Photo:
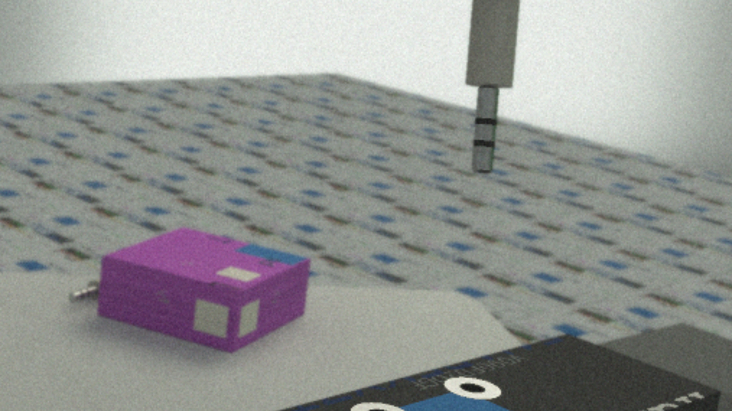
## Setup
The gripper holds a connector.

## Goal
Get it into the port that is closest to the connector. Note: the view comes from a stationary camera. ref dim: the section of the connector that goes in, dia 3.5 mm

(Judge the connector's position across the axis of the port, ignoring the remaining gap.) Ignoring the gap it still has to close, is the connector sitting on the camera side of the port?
No
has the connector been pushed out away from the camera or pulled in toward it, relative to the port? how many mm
pushed out away from the camera, 2.2 mm
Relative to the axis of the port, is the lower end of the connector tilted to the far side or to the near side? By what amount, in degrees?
near side, 15°
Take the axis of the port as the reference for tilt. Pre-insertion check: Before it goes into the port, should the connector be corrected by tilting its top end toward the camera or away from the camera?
Its top end should be tilted 15° toward the camera.
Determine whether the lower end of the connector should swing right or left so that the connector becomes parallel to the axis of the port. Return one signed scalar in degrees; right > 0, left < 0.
-4
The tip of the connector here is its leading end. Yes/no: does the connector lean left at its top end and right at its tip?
yes
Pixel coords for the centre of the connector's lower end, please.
(481, 173)
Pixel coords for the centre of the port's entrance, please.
(472, 388)
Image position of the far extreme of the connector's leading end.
(481, 173)
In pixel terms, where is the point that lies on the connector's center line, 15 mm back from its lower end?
(489, 79)
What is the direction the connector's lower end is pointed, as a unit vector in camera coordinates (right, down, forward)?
[-0.08, 1.00, 0.00]
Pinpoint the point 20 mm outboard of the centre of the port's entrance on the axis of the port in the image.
(490, 271)
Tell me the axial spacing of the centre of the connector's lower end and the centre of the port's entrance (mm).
35.2 mm
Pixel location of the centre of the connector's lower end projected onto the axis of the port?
(504, 179)
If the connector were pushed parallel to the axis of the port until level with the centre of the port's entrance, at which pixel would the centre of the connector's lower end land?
(450, 380)
